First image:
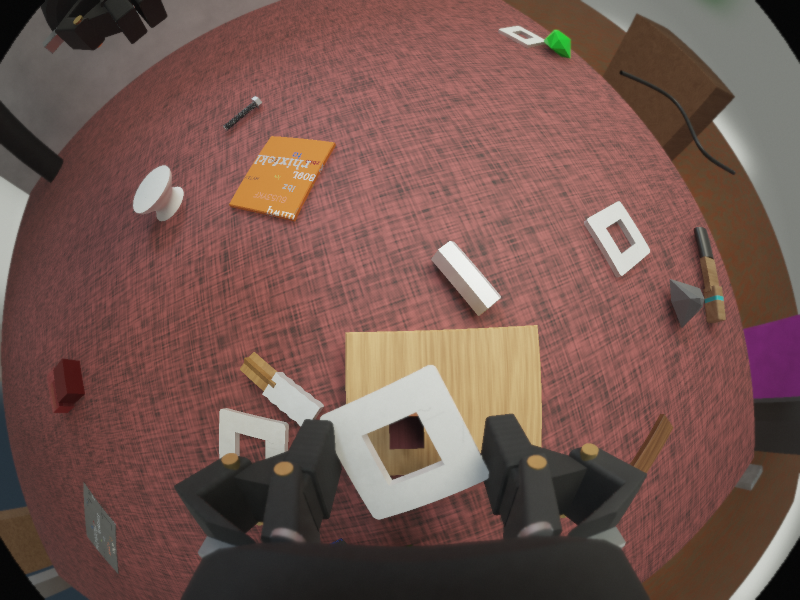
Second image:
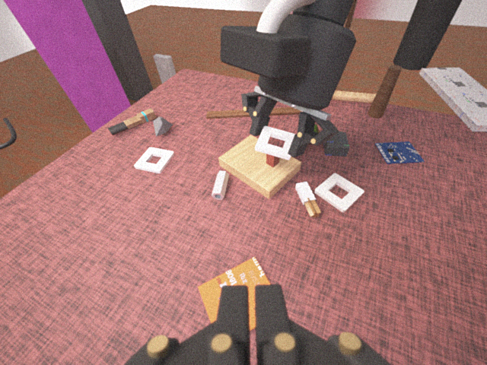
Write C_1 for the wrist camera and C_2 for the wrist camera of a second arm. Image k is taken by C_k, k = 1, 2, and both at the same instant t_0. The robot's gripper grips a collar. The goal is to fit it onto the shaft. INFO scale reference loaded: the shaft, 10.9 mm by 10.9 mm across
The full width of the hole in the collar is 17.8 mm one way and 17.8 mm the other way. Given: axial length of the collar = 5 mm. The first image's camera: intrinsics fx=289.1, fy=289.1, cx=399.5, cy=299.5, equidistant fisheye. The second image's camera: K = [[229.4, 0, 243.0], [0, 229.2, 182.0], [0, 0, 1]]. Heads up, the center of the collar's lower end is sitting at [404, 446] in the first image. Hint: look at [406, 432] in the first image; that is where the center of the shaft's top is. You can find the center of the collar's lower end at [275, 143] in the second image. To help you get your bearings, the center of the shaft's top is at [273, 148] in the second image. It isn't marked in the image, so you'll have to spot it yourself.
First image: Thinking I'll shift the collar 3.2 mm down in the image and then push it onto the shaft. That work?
Not yet. That move goes the wrong way. Tilt the collar's back end 8 degrees right and 3 degrees up in the image, pivoting on its leading end. Turn it 25 degrees clockwise, as seen from its back end. Move the collar 3.2 mm up in the image. Then guide it straight on.
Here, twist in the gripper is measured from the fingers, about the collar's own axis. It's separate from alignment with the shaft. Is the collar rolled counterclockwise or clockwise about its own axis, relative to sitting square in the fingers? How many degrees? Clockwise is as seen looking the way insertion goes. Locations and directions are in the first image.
25 degrees counterclockwise
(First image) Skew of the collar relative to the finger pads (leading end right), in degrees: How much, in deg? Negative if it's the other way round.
+8
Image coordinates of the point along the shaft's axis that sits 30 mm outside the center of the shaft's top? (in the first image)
[406, 463]
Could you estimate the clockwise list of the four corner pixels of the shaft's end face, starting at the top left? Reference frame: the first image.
[388, 416], [423, 415], [424, 448], [389, 449]
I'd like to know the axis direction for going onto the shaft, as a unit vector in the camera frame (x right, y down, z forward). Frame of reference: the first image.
[0.03, 0.23, 0.97]
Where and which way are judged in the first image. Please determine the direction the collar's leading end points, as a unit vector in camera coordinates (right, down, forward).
[0.16, 0.17, 0.97]
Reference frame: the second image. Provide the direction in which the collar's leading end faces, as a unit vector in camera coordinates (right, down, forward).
[-0.09, 0.61, 0.79]
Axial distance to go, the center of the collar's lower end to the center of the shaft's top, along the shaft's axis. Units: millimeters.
4.4 mm
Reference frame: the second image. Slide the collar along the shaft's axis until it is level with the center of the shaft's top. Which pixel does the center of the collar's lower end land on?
[275, 146]
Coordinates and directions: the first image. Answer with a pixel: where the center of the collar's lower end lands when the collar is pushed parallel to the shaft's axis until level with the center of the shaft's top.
[404, 442]
